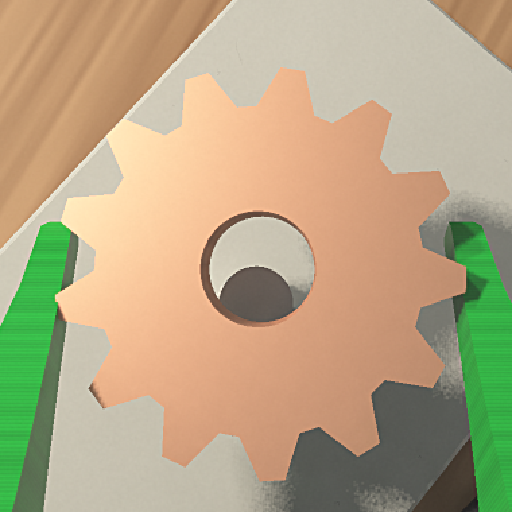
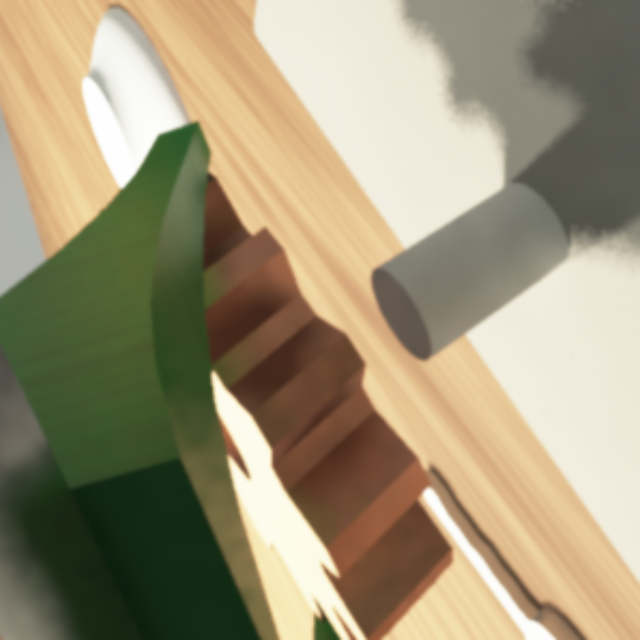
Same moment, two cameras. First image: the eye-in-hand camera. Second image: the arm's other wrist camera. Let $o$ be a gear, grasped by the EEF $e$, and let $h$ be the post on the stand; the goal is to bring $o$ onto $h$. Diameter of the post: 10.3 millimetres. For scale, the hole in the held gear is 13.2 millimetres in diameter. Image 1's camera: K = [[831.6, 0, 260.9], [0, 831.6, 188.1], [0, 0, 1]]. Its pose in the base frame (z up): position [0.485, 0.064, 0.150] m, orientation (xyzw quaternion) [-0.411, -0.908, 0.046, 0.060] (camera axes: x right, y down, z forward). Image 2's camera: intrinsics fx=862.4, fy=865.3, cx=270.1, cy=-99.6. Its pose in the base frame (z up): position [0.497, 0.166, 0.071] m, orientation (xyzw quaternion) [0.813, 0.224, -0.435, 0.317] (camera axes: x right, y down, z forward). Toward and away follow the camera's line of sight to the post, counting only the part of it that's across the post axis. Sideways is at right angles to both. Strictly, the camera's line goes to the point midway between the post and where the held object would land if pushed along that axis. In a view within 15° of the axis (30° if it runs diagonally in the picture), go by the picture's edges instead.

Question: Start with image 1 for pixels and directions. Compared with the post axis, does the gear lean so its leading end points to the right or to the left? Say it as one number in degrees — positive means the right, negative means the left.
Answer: +7
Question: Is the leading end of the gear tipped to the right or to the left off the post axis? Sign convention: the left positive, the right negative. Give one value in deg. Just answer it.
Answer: -7
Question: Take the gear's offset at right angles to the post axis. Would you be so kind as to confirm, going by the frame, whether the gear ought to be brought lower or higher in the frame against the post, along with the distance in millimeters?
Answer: Lower, 4.3 mm
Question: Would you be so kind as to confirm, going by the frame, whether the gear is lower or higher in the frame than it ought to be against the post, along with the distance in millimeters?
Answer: Higher, 4.3 mm
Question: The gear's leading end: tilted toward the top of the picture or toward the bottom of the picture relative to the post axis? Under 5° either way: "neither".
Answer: neither
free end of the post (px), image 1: (256, 303)
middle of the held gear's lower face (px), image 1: (261, 269)
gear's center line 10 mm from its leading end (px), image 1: (257, 268)
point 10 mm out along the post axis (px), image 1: (261, 303)
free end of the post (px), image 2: (399, 313)
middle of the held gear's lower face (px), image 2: (290, 353)
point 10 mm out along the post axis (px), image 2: (323, 365)
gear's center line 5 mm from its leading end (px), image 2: (252, 384)
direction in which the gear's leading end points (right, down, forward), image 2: [0.79, -0.43, 0.43]
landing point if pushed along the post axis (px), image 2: (377, 296)
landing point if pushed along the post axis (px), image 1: (255, 272)
